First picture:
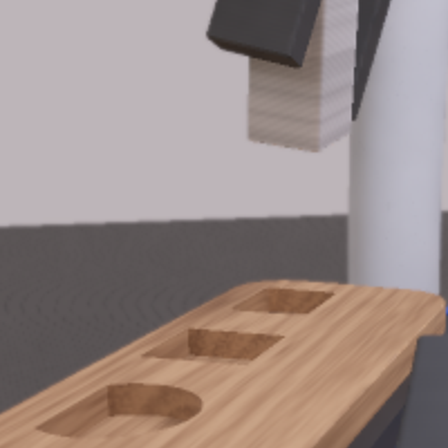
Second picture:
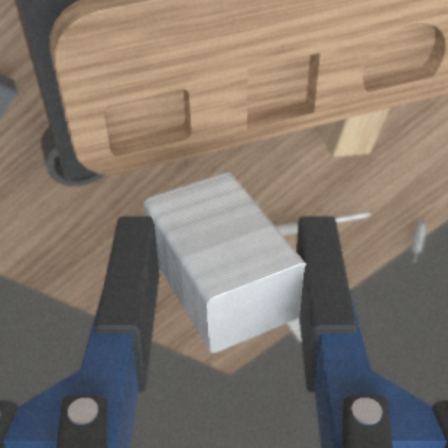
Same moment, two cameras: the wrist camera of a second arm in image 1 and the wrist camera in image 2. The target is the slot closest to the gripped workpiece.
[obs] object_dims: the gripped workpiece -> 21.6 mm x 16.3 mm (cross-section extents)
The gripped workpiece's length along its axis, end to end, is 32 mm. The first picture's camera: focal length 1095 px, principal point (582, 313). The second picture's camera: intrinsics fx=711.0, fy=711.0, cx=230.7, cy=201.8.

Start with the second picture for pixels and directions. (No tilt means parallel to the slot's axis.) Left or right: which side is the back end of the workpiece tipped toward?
Right

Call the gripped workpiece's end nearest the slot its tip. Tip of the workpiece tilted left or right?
Left

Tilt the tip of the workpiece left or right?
Right

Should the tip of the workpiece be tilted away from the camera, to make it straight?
No

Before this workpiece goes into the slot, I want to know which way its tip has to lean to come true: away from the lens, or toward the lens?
Toward the lens

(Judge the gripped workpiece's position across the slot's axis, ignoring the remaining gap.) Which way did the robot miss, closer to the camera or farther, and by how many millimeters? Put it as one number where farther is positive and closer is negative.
-4 mm

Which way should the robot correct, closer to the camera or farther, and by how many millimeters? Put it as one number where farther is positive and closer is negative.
+4 mm

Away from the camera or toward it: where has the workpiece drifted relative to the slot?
Toward it

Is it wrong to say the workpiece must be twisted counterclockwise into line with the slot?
No

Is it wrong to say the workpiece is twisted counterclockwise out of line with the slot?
Yes
